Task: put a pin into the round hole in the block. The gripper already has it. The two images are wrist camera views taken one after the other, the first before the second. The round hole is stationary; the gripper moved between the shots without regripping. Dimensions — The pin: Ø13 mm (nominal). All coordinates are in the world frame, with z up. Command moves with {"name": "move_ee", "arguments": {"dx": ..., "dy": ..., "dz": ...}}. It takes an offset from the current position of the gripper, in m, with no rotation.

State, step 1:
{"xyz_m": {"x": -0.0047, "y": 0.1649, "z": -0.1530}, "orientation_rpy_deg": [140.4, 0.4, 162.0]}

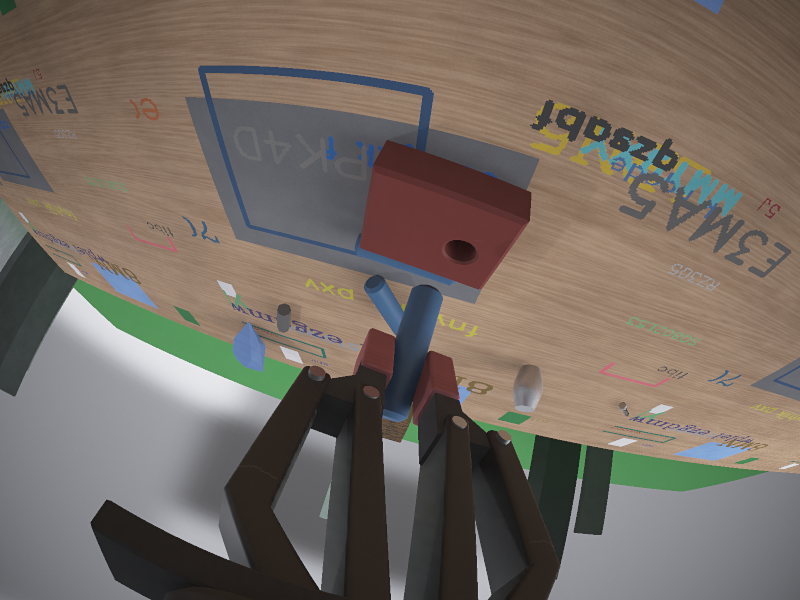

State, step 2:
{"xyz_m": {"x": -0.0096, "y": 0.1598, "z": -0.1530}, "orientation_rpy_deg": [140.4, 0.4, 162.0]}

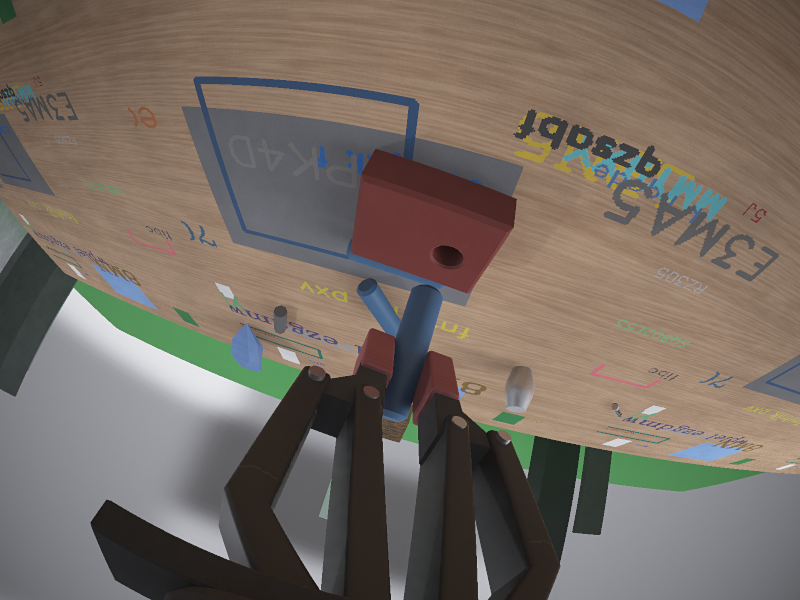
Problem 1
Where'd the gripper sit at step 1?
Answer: {"x": -0.0047, "y": 0.1649, "z": -0.1530}
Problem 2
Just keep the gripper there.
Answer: {"name": "move_ee", "arguments": {"dx": 0.0000, "dy": 0.0000, "dz": 0.0000}}
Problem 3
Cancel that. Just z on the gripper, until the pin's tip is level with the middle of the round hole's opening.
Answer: {"name": "move_ee", "arguments": {"dx": 0.0000, "dy": 0.0000, "dz": -0.0183}}
